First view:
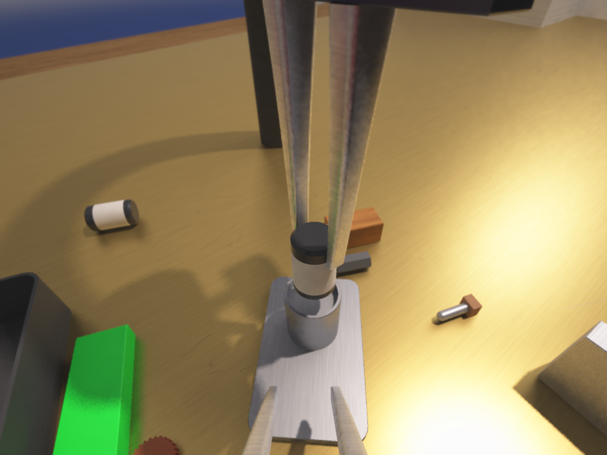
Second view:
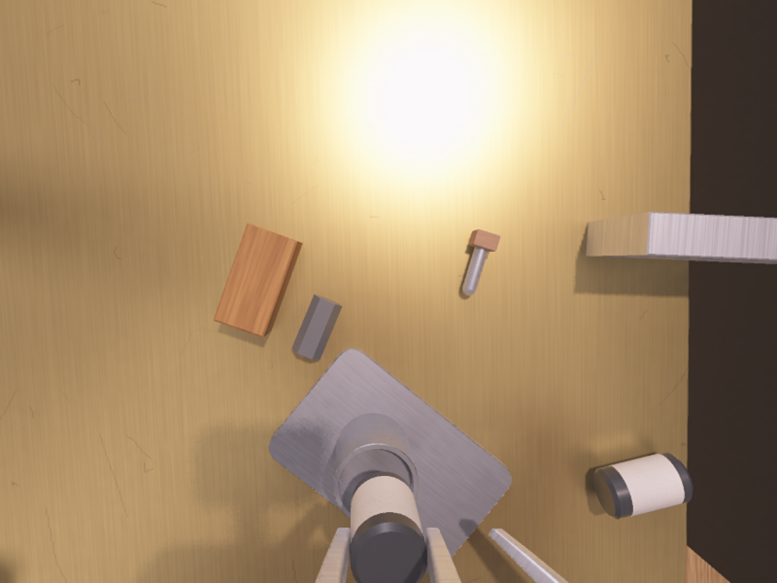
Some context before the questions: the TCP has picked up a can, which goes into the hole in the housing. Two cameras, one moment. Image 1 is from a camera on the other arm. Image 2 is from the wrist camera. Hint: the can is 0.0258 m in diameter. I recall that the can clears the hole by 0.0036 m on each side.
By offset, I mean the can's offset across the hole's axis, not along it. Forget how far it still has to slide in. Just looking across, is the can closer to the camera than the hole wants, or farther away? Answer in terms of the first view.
closer
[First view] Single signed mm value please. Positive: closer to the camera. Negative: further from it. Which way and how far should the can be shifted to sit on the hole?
-2
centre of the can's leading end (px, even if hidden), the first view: (314, 283)
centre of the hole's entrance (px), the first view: (312, 292)
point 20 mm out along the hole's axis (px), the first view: (312, 273)
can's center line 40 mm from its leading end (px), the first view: (314, 238)
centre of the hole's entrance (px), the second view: (376, 485)
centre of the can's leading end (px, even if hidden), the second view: (382, 499)
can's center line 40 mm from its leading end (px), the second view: (389, 559)
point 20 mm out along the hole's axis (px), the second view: (378, 509)
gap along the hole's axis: 12 mm
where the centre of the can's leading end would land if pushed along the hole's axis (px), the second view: (380, 486)
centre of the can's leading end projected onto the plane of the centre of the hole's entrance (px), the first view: (314, 295)
